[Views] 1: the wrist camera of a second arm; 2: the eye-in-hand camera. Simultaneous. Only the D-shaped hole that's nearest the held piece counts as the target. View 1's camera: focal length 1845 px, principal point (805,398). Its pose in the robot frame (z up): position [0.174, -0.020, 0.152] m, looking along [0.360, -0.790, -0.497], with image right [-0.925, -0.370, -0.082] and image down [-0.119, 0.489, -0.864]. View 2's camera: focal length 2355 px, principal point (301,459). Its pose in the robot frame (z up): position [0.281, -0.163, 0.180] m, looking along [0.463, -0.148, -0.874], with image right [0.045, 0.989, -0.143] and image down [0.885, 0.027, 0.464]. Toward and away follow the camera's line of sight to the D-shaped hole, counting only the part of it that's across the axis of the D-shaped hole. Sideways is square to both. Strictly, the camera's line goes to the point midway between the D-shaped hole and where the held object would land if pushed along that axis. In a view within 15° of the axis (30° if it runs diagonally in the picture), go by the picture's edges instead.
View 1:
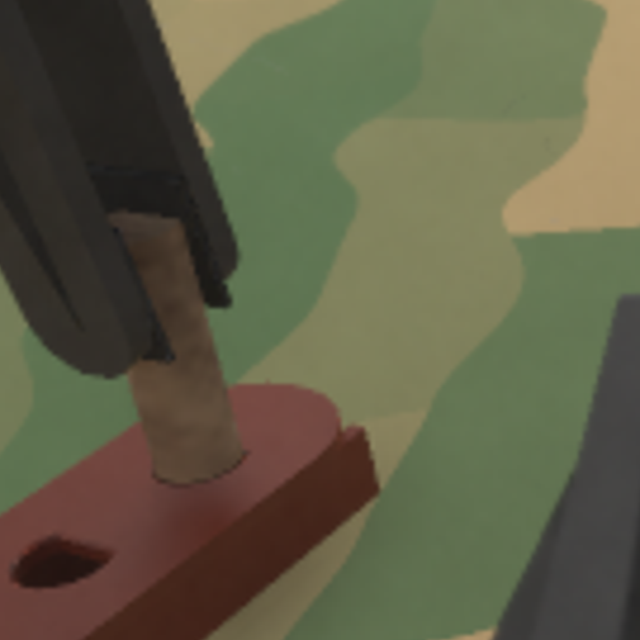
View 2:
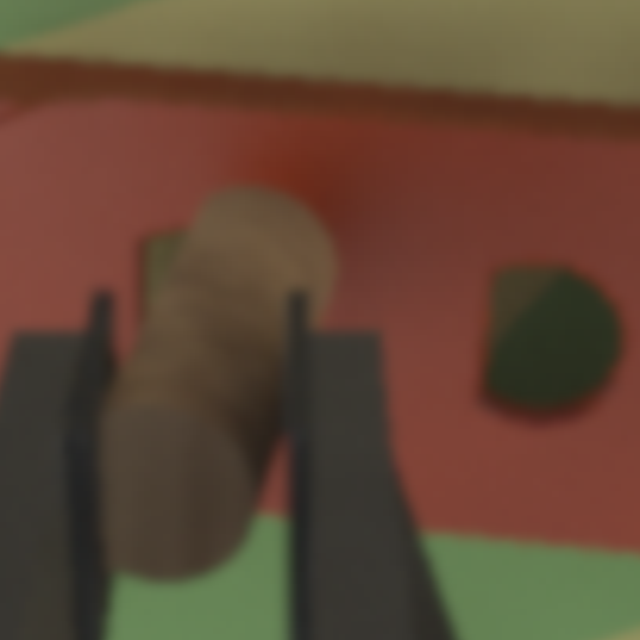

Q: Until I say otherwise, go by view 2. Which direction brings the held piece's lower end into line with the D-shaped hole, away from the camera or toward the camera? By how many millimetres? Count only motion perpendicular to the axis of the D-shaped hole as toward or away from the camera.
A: away, 8 mm
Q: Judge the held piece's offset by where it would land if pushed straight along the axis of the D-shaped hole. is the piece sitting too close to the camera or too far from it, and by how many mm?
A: too close to the camera, 8 mm
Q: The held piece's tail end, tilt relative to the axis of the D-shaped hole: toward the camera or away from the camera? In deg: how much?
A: 0 degrees
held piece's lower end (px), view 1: (200,459)
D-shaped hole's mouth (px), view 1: (199,459)
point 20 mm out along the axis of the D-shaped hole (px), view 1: (165,341)
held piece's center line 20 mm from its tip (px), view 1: (165,337)
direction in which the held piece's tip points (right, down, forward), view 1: [0.08, 0.86, 0.50]
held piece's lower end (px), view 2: (252,264)
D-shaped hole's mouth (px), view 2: (190,312)
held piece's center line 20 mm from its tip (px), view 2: (204,377)
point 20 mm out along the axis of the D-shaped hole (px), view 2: (138,426)
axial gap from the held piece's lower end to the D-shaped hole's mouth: 5 mm
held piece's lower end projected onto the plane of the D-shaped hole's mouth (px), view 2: (261,241)
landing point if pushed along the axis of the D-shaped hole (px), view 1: (207,485)
